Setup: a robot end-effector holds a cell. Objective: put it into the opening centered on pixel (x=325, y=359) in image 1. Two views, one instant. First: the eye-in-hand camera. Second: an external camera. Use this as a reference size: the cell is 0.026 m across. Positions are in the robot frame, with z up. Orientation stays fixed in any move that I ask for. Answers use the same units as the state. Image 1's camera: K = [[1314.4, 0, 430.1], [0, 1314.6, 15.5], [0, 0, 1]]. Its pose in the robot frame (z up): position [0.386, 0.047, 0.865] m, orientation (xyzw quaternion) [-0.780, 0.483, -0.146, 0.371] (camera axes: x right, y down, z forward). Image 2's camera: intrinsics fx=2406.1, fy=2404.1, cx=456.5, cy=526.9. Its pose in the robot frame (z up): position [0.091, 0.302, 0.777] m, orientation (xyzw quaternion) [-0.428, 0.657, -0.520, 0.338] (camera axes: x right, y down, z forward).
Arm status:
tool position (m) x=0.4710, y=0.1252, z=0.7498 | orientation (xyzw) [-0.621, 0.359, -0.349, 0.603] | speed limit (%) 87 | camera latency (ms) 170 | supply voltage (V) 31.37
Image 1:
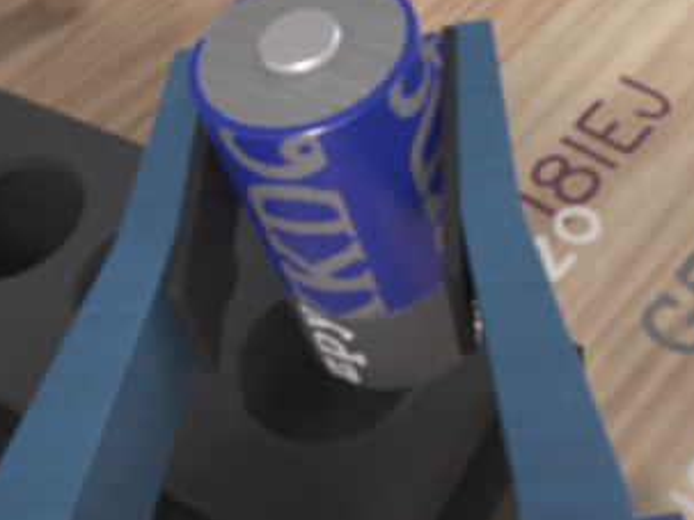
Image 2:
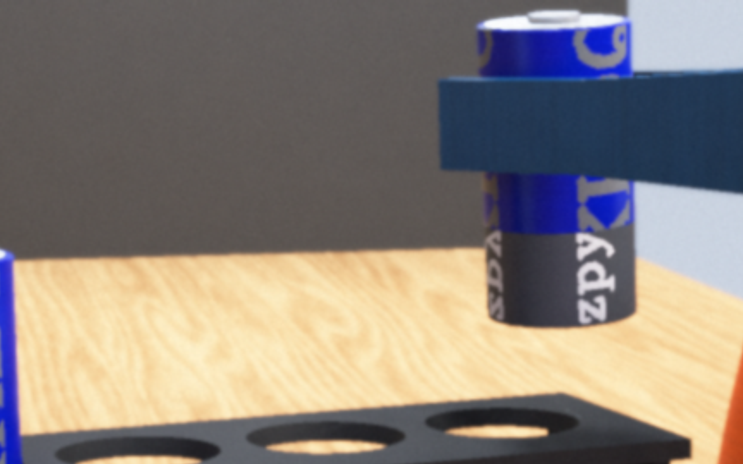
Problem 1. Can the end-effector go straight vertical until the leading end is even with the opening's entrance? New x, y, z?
x=0.4710, y=0.1252, z=0.7326
